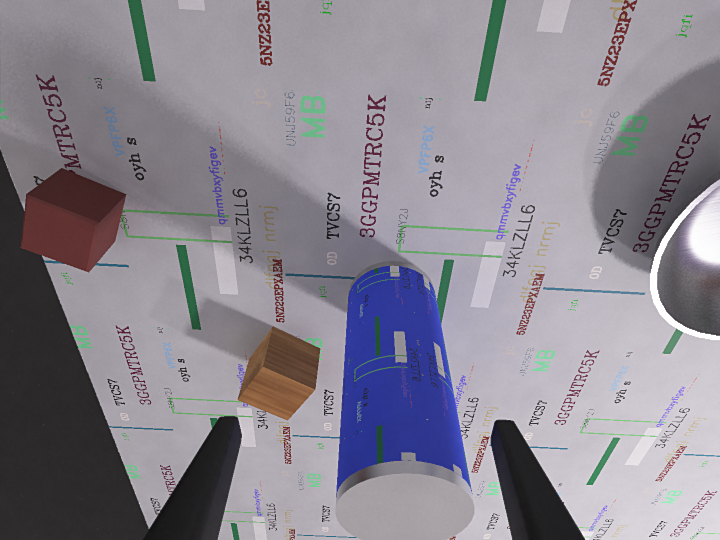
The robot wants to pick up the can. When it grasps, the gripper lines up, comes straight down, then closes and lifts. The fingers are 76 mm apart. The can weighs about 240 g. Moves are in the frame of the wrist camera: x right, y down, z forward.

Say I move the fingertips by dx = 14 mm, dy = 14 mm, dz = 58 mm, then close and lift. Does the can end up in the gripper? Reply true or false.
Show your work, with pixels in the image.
Open fingertips: (308, 414) and (487, 416)
Their height above the table: 100 mm
Way in: clear.
The fingers overlap it by 34 mm from their tips.
Width at the pads: 49 mm
Once gripped, the pads press on it about 15° from head-on.
Weight: about 240 g
Center of mass: (396, 380), 15 mm horizontally from the middle of where it's gripped
The pads can hold that.
Answer: true

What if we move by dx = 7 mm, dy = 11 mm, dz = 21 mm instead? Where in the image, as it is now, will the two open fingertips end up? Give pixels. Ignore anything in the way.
(276, 439) and (497, 442)

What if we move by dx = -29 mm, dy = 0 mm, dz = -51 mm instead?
(25, 512) and (414, 518)
